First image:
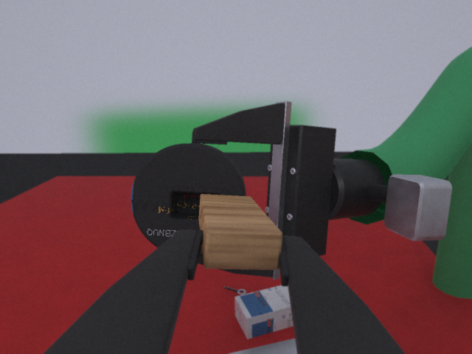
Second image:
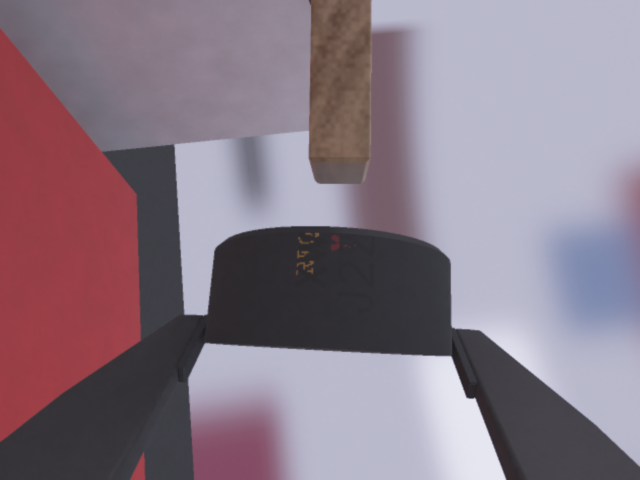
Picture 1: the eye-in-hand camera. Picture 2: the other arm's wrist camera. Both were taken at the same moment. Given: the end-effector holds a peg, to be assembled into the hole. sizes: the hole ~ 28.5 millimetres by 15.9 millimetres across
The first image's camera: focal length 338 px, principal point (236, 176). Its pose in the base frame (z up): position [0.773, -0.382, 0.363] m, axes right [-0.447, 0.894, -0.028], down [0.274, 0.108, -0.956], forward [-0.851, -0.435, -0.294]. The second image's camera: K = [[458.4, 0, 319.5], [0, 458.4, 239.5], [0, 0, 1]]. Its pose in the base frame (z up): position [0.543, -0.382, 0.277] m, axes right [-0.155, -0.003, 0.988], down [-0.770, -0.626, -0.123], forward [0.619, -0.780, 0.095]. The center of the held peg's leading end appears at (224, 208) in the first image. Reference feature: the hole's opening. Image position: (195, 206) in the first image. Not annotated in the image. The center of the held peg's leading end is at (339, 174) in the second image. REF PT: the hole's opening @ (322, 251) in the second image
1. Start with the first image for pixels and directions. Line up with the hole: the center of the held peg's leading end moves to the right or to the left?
left
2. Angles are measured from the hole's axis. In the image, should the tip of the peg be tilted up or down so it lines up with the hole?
down
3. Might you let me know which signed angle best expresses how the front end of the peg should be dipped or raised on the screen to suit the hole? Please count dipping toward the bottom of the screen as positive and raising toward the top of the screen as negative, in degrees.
+3°
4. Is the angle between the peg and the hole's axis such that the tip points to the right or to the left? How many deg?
left, 10°
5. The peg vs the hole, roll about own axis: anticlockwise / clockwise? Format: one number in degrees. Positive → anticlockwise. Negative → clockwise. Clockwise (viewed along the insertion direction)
-1
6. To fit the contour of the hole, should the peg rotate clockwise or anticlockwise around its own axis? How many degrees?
anticlockwise, 1°
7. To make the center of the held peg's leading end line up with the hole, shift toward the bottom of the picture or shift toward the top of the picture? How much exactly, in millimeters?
down, 2.7 mm
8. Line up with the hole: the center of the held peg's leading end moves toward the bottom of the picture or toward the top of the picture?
down
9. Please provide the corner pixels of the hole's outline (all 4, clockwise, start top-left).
(171, 191), (220, 194), (218, 221), (170, 218)
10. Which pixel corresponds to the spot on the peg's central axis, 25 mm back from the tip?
(230, 221)
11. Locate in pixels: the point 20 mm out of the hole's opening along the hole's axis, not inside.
(189, 214)
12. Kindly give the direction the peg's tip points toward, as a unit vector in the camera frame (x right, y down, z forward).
[-0.14, -0.15, 0.98]
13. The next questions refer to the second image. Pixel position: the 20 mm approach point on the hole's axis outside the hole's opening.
(325, 185)
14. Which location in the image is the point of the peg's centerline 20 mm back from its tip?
(340, 98)
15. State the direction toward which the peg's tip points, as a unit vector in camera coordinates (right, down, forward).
[-0.02, 1.00, -0.08]
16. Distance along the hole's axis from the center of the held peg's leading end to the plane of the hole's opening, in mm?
16.5 mm
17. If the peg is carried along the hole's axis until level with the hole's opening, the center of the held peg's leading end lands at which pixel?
(336, 236)
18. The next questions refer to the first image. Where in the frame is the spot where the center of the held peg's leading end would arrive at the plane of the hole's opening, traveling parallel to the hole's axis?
(226, 202)
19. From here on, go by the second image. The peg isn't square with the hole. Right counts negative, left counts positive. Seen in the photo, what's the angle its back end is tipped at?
2°
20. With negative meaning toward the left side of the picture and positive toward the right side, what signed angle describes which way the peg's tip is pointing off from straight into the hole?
+2°
